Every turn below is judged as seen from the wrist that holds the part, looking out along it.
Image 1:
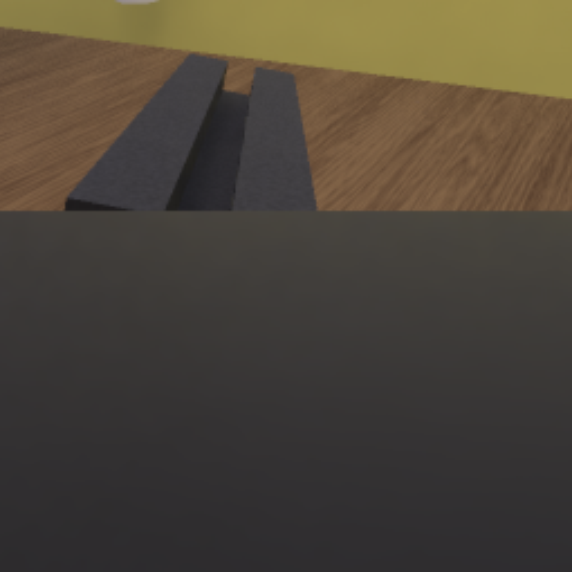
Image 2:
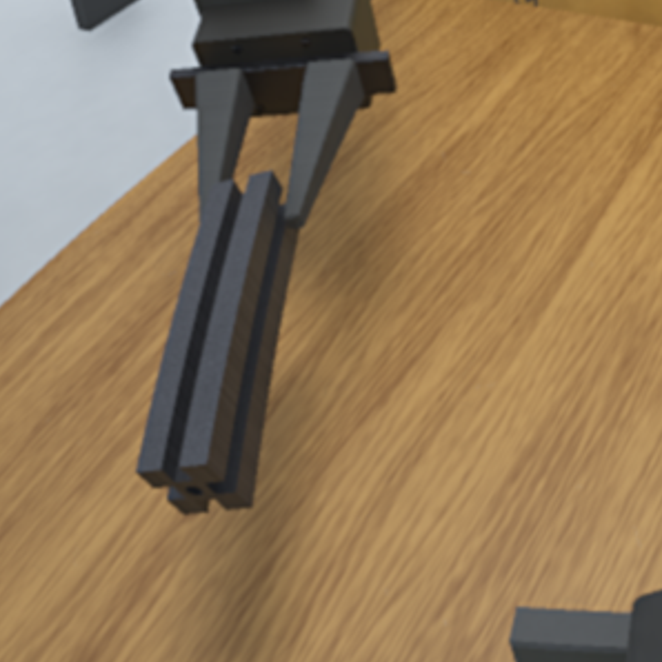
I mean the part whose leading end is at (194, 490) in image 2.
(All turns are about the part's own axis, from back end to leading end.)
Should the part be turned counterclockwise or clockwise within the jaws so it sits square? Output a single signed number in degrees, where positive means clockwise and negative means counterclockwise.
-11
